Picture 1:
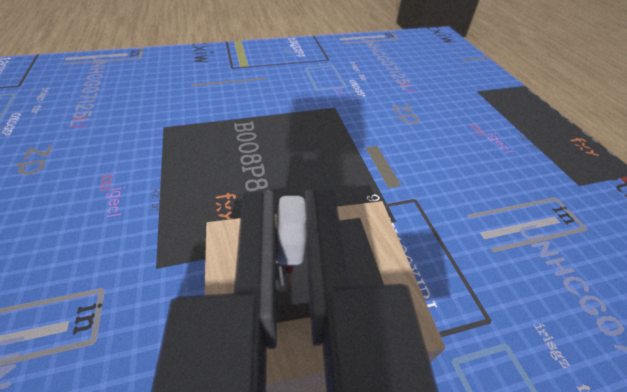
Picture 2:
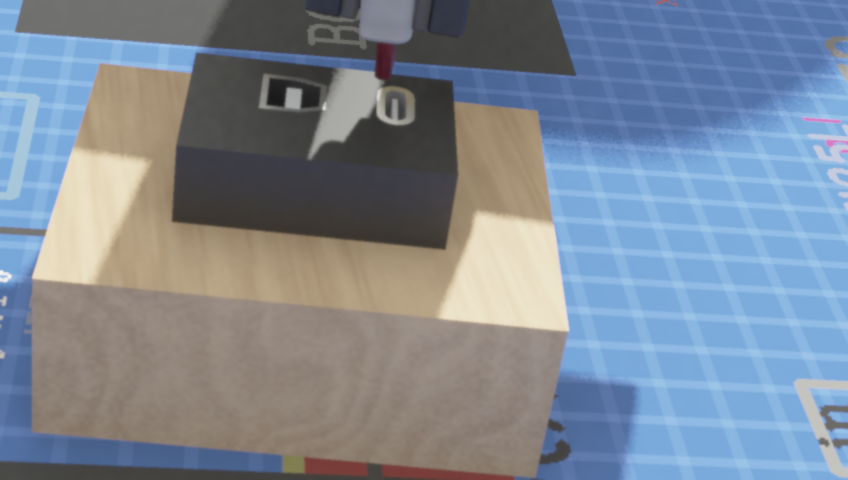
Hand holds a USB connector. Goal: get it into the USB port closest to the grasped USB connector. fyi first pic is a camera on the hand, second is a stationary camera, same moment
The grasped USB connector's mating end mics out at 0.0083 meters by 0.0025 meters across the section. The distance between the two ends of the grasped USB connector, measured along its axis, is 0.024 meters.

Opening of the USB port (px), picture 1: (281, 274)
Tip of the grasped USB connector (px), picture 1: (288, 262)
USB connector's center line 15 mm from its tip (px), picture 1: (290, 231)
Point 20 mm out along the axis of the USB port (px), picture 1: (279, 237)
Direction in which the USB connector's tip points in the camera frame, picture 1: [-0.09, 0.68, 0.72]
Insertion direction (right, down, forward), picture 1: [-0.04, 0.67, 0.74]
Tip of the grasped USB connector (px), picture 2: (384, 67)
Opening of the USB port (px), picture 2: (395, 105)
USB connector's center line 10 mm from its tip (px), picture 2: (389, 7)
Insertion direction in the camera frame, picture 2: [-0.13, 0.82, 0.56]
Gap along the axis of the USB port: 6.3 mm
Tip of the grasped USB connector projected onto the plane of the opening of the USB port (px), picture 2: (379, 104)
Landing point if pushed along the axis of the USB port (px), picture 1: (288, 272)
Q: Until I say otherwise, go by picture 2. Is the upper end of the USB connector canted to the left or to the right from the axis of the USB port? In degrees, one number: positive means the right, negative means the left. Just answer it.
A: -3
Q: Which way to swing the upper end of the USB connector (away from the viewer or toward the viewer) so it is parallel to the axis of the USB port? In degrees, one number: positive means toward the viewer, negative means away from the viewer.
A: -1
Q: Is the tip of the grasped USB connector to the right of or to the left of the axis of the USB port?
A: Left
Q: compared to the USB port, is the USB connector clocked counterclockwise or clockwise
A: clockwise
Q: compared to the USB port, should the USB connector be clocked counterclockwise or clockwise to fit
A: counterclockwise
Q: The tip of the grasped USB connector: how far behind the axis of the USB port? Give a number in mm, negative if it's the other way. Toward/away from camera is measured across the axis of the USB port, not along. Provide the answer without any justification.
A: -0.4
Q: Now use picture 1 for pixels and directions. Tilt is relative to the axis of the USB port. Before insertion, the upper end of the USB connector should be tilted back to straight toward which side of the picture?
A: Left
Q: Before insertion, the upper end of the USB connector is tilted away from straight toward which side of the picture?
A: Right
